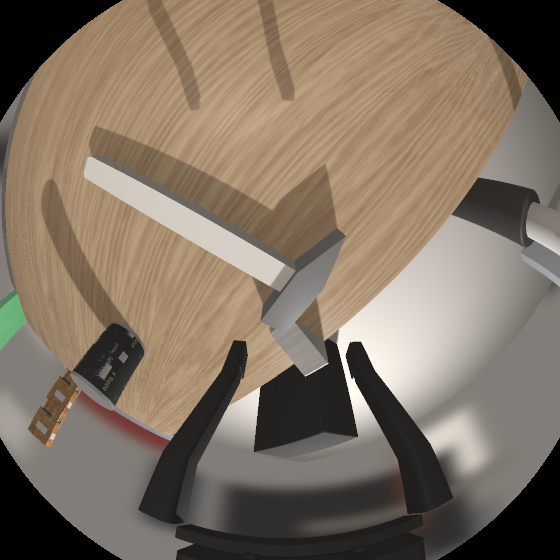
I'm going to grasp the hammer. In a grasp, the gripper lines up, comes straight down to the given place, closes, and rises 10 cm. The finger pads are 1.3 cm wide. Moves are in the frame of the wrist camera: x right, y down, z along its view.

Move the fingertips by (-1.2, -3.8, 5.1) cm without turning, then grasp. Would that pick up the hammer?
No.
